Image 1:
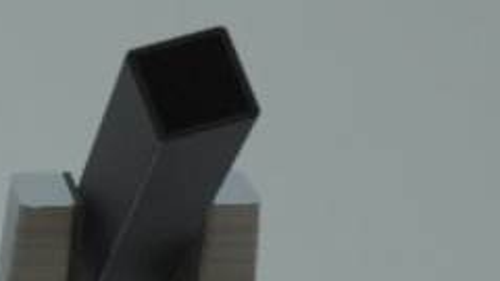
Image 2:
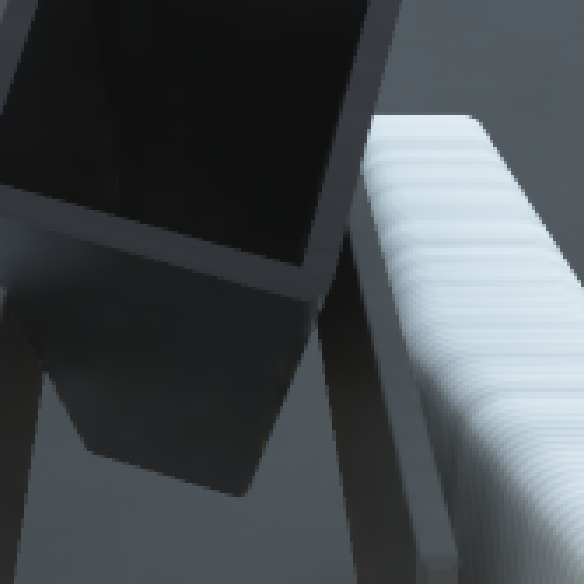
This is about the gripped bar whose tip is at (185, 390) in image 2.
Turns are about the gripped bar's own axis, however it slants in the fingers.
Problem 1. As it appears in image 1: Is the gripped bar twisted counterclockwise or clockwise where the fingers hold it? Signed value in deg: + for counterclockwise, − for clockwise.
16

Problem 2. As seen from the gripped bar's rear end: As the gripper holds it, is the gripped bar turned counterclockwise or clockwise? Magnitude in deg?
Clockwise, 16 deg
